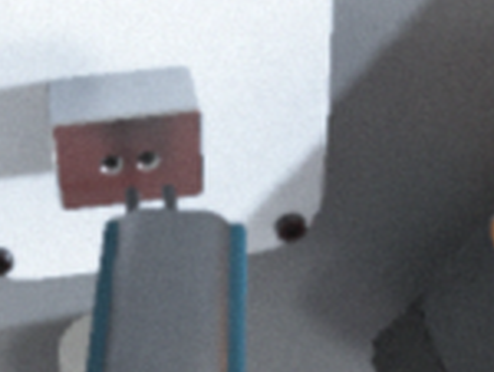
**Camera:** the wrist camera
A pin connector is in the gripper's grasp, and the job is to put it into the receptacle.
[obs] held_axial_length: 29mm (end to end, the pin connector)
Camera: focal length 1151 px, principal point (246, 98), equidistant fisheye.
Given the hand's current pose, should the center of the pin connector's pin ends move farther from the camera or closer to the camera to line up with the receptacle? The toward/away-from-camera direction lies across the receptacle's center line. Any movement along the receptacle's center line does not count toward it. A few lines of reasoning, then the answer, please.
Tip at (149, 191), receptacle at (129, 162)
Gap along the axis ≈ 3.2 mm
Pushed straight in, it lands at (147, 176)
Its miss has a component of 17.3 px farther from the camera
Scale that way ≈ 5.65 px/mm
Offset = 17.3 / 5.65 = 3.1 mm
So: closer
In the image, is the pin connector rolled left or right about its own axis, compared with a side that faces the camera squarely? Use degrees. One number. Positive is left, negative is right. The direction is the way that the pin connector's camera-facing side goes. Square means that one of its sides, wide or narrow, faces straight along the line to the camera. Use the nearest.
-3
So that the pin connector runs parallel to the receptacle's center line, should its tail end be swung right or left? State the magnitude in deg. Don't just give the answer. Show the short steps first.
Tip at (149, 191)
10 mm back along its center line: (154, 230)
If it were straight, that would be at (158, 238)
The difference has a component of 2.7 px left
At about 7.62 px/mm, that's 2.7 / 7.62 = 0.4 mm
Its tail end leans asin(0.4 / 10) = 2° that way, so its tip points right
So: 2° right
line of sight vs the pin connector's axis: 31°
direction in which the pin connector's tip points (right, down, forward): [-0.13, -0.44, 0.89]
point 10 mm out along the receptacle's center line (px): (136, 207)
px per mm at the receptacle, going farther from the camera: 5.7
